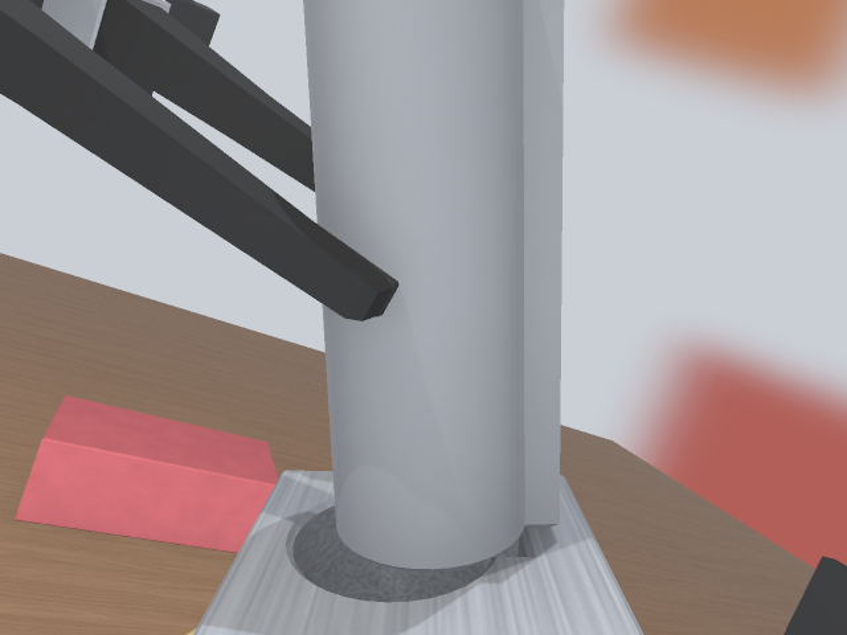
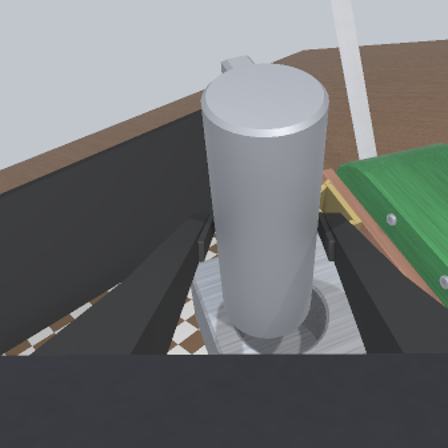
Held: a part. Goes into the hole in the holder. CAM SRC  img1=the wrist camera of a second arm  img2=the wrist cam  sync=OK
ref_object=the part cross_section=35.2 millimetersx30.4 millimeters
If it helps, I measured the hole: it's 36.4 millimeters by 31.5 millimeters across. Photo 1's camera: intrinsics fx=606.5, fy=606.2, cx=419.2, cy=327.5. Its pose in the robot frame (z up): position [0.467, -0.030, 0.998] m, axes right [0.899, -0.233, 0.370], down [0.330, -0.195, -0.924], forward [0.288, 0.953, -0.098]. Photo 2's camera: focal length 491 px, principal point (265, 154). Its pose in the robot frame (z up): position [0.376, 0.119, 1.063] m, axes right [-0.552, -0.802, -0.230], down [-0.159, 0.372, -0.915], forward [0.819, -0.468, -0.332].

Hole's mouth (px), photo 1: (393, 534)
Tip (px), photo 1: (430, 522)
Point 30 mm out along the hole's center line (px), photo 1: (394, 351)
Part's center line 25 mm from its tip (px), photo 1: (425, 373)
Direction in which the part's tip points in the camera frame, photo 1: [0.03, 0.98, 0.18]
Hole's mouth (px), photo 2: (280, 312)
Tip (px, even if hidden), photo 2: (267, 299)
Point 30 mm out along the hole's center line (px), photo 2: (281, 253)
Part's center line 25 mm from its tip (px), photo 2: (266, 254)
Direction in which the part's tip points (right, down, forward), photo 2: [0.01, 0.76, 0.65]
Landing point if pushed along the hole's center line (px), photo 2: (267, 301)
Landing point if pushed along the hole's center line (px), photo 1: (430, 527)

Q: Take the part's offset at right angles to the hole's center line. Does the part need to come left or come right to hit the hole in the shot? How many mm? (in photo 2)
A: Right, 4.6 mm

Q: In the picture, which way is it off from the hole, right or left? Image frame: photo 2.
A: left

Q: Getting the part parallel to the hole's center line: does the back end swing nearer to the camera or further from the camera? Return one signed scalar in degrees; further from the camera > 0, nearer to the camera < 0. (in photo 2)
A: 3

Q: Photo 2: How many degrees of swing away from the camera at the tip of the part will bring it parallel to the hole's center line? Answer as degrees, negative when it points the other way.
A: -3

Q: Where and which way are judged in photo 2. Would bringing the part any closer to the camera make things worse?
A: No

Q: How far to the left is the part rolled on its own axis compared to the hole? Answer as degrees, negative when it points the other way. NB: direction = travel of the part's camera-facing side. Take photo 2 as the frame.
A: -1
